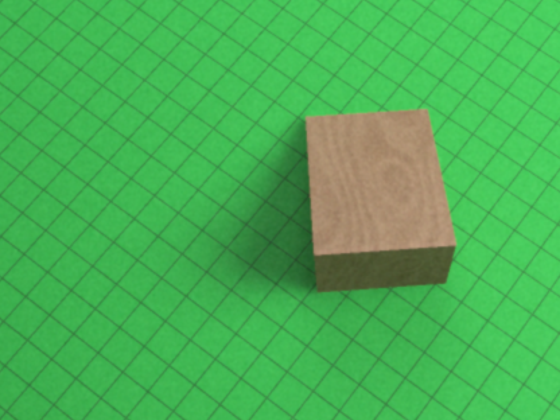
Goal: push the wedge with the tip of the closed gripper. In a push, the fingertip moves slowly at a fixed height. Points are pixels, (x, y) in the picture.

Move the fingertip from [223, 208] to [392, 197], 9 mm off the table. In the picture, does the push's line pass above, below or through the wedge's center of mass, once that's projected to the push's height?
Above it

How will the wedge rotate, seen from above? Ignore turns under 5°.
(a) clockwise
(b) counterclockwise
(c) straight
a
